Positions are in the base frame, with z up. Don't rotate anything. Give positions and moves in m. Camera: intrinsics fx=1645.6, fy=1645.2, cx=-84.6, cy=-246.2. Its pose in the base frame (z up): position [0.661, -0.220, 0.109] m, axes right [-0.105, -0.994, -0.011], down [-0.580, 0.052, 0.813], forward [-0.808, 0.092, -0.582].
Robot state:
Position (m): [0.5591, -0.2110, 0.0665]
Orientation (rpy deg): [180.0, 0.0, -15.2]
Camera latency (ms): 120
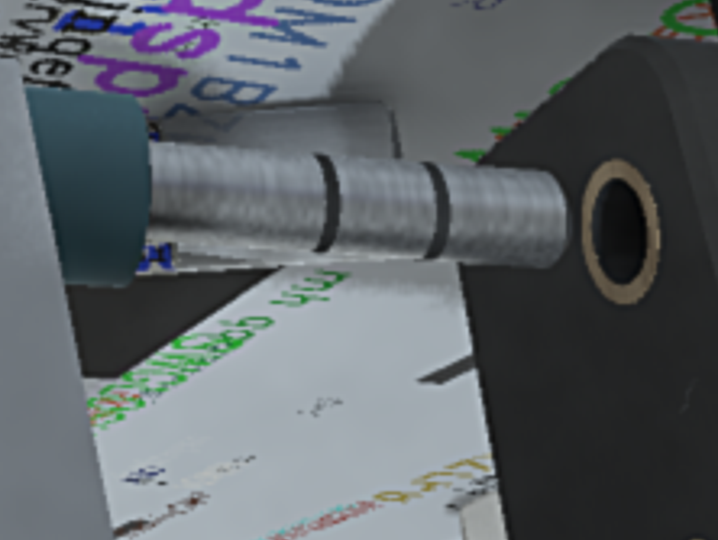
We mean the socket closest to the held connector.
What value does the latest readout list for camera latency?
120 ms
